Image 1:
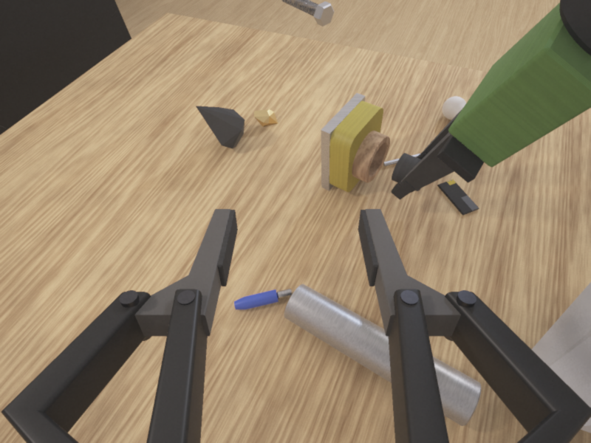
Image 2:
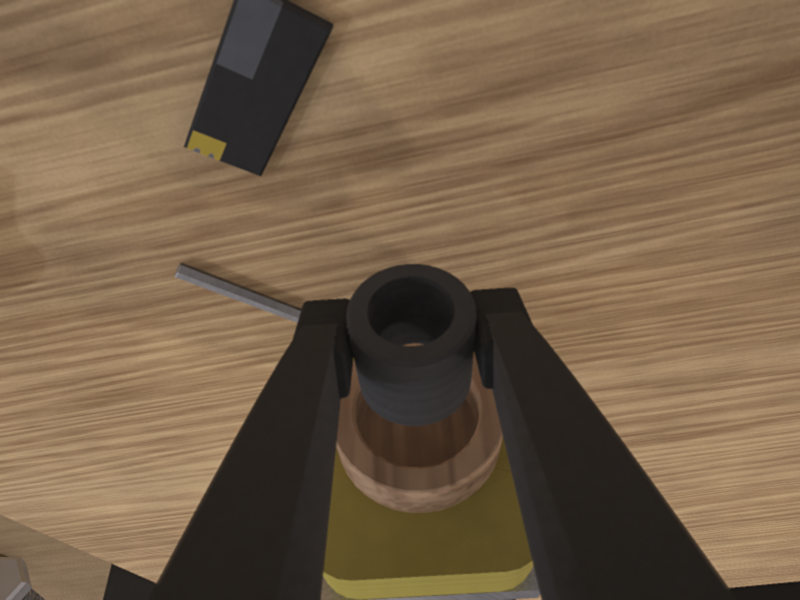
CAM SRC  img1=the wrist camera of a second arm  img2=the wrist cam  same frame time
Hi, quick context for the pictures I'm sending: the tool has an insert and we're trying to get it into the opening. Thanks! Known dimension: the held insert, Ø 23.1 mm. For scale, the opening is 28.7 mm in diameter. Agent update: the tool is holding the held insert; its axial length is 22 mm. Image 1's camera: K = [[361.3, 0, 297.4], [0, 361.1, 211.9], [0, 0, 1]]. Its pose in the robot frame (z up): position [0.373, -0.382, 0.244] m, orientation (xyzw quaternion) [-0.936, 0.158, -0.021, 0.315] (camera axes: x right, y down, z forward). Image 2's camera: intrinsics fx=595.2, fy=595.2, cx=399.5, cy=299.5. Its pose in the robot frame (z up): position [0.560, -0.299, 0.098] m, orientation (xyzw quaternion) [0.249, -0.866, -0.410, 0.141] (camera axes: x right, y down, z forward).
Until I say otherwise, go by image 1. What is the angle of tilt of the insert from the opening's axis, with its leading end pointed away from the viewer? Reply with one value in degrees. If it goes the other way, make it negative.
0

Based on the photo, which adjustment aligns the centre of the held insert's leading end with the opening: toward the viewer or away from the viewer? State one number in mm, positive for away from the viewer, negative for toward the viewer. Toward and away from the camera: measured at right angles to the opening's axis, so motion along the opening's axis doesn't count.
2

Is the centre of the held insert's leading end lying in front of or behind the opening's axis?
In front
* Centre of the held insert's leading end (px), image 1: [398, 166]
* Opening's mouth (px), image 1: [378, 160]
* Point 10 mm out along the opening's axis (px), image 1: [389, 164]
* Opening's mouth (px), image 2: [416, 406]
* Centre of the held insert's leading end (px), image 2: [415, 374]
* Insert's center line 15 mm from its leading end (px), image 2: [412, 332]
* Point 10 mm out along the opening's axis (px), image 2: [415, 384]
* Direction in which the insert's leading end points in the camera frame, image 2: [0.05, 0.62, 0.78]
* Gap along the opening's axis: 18 mm
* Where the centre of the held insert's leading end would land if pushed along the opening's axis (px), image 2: [417, 415]
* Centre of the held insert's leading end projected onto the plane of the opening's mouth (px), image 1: [378, 158]

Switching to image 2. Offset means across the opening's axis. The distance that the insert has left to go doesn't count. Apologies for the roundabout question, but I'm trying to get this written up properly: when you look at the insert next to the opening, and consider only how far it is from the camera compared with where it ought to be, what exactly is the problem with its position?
It's too close to the camera

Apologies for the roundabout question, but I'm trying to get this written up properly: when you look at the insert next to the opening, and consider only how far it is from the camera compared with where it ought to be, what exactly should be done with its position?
Move it farther from the camera
